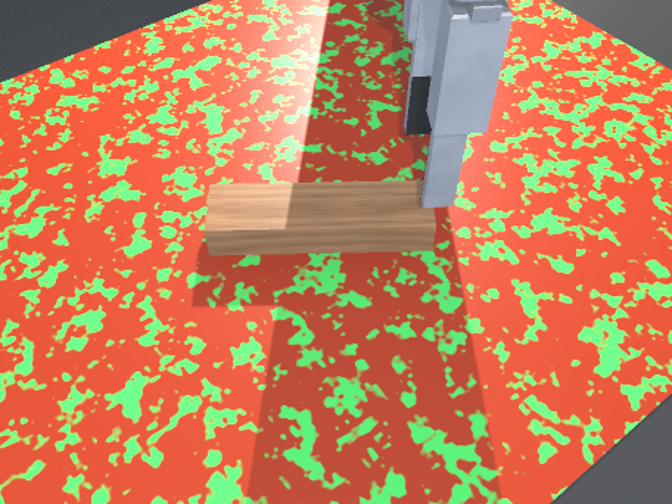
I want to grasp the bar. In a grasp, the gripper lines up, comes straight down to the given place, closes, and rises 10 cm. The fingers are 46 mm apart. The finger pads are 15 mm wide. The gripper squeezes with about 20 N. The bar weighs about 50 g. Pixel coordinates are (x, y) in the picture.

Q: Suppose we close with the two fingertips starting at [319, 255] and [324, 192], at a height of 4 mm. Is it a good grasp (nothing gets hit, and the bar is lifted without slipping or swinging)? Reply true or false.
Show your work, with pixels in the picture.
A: Way in: clear.
The fingers overlap it by 17 mm from their tips.
Width at the pads: 33 mm
Once gripped, the pads press on it head-on.
Weight: about 50 g
Center of mass: [320, 217], 1 mm horizontally from the middle of where it's gripped
The pads can hold that.
Answer: true
